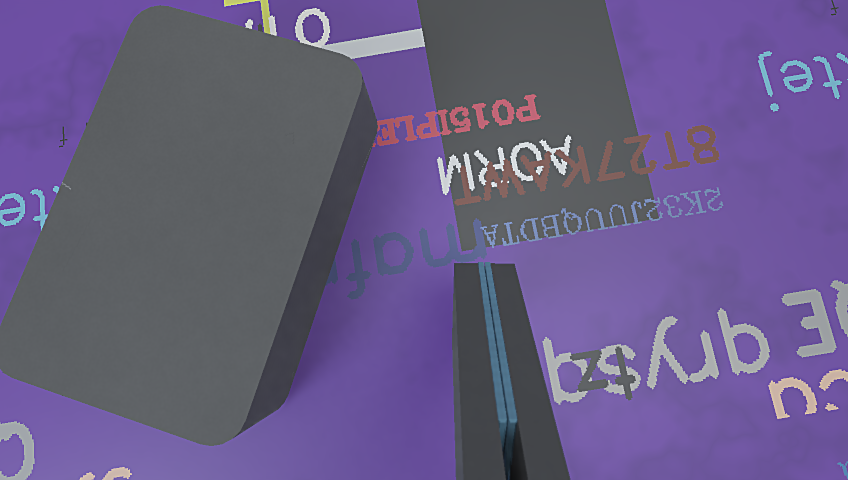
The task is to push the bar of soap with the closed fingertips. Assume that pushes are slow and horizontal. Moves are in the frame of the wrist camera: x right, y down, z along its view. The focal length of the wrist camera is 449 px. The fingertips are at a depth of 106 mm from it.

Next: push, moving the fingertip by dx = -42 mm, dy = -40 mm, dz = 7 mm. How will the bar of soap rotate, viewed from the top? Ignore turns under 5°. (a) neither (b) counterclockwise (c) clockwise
b
